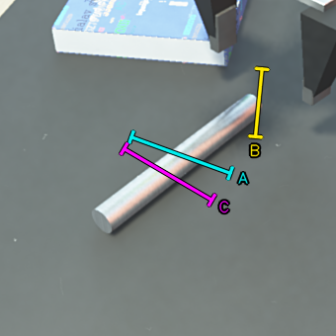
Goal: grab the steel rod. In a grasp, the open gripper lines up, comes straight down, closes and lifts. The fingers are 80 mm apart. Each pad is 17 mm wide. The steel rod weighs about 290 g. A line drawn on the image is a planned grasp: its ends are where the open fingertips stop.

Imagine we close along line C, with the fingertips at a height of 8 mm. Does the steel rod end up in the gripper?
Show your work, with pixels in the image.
Open fingertips: (124, 148) and (211, 200)
Way in: clear.
The fingers overlap it by 10 mm from their tips.
Width at the pads: 17 mm
Once gripped, the pads press on it head-on.
Weight: about 290 g
Center of mass: (182, 159), 16 mm horizontally from the middle of where it's gripped
The pads can hold that.
Answer: Yes.
